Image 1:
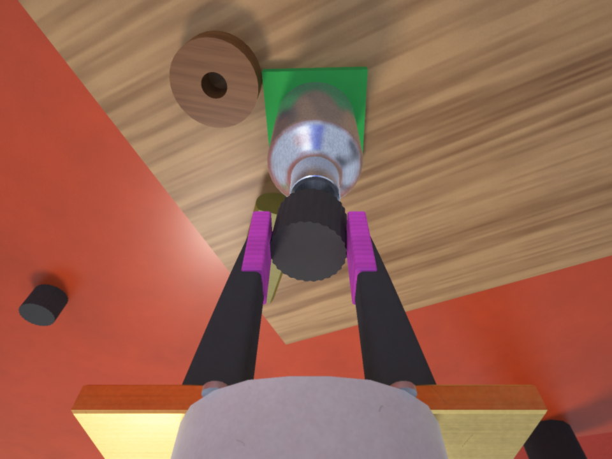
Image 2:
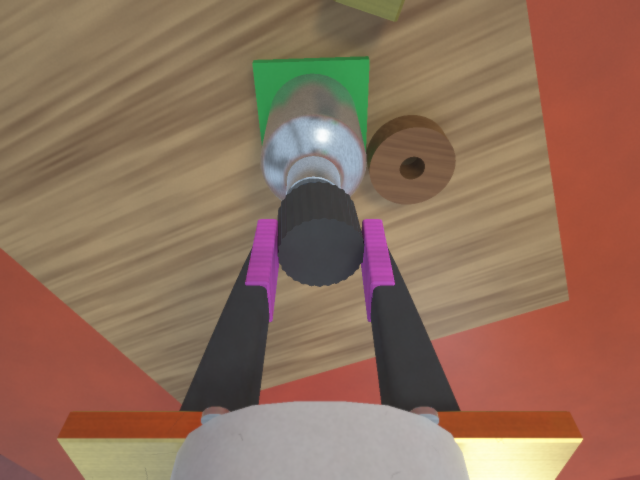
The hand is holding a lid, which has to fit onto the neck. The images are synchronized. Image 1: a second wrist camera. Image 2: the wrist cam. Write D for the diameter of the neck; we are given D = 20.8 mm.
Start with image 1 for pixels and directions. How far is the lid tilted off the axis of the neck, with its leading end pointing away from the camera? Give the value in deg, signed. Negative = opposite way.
0.2
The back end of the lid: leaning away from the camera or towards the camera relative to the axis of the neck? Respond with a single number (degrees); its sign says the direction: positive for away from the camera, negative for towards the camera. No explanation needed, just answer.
-0.2
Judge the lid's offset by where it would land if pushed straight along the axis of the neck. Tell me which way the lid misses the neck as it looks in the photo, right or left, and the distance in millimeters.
Left, 1.0 millimeters
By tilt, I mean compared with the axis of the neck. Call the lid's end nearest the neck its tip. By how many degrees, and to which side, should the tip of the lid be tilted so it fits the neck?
3.5° to the left
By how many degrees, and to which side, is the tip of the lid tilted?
3.5° to the right
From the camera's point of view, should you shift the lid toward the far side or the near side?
The near side
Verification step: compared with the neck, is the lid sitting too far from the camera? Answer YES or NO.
YES
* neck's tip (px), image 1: (314, 198)
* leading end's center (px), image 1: (312, 218)
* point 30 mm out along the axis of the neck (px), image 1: (314, 244)
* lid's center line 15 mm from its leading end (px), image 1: (308, 242)
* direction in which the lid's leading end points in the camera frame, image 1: [0.08, -0.59, 0.80]
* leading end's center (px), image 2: (316, 216)
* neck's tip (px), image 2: (313, 202)
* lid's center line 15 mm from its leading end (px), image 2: (320, 242)
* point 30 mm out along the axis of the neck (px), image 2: (314, 254)
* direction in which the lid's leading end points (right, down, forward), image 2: [-0.08, -0.60, 0.79]
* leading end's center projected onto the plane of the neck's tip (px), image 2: (316, 198)
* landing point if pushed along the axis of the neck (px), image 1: (312, 202)
